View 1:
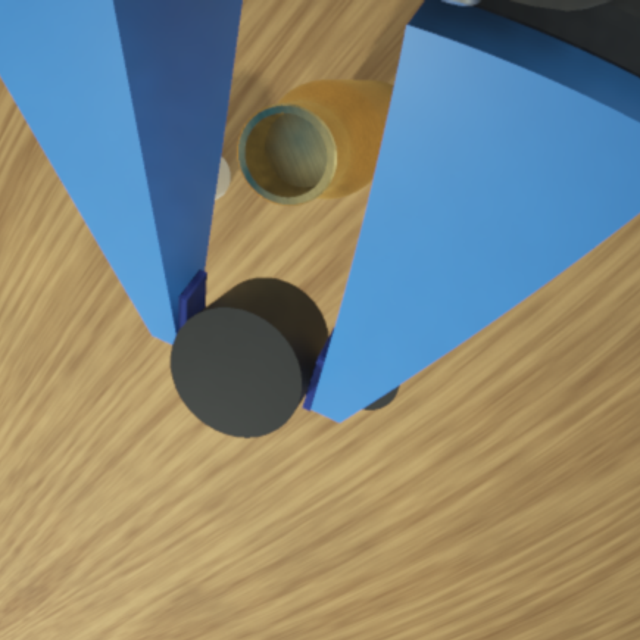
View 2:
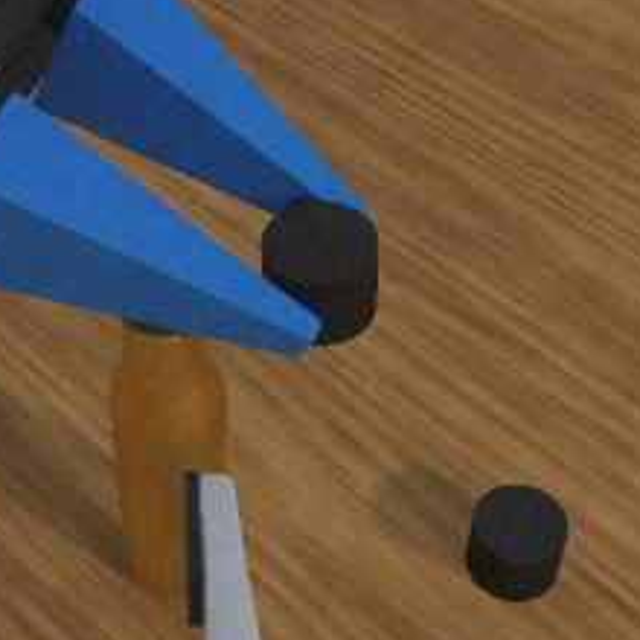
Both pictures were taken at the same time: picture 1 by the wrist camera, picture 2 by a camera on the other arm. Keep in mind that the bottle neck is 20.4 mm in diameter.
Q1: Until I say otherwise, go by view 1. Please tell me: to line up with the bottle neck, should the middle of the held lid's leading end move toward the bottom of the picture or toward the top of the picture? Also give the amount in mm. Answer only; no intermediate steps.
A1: up, 36.0 mm

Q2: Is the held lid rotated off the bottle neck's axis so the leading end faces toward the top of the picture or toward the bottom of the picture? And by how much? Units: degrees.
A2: down, 2.6 degrees

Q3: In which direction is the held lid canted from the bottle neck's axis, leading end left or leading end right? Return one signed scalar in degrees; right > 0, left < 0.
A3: -0.3

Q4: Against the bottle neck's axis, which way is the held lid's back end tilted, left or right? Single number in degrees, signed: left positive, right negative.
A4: -0.3
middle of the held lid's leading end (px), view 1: x=270, y=336
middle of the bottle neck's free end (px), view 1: x=285, y=155
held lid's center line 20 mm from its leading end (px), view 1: x=233, y=375
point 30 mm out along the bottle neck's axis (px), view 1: x=223, y=180
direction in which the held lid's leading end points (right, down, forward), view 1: [0.45, -0.37, 0.81]
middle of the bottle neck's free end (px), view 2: x=162, y=307
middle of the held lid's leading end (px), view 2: x=320, y=304
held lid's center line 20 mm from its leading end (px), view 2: x=319, y=242
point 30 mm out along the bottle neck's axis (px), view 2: x=156, y=215
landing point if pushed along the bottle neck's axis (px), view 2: x=319, y=319
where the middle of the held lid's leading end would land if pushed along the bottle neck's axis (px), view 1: x=278, y=326

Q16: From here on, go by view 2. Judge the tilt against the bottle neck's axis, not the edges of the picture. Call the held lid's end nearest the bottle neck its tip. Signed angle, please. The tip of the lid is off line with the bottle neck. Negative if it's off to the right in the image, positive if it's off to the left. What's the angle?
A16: -2.6°

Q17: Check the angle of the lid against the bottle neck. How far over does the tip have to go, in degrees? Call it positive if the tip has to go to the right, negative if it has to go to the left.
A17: -2.6°
